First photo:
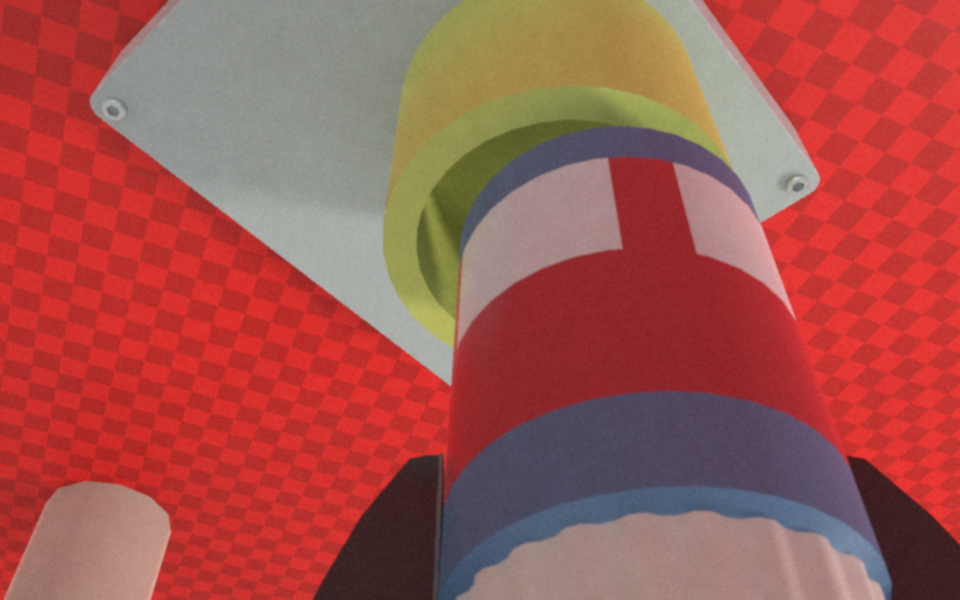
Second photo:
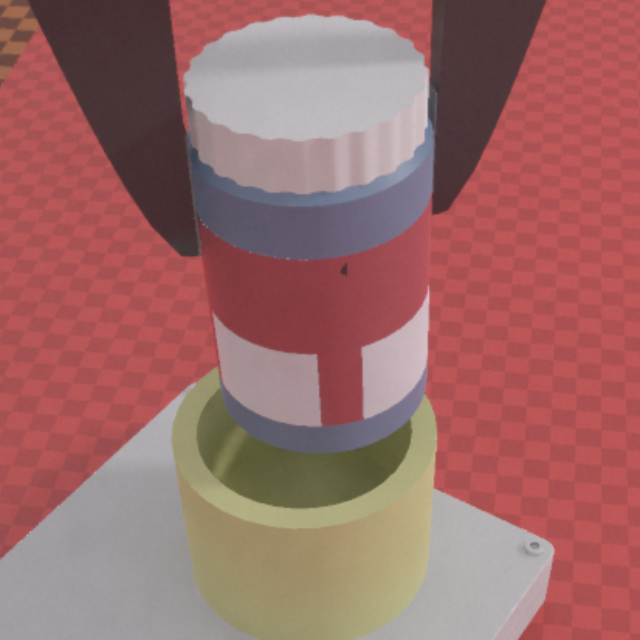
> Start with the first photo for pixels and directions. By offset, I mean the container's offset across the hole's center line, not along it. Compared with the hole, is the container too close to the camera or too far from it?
Too close

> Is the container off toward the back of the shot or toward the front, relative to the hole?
Toward the front

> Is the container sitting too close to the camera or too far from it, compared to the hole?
Too close

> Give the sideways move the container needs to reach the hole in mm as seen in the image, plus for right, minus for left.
-8 mm

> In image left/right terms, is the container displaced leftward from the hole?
No
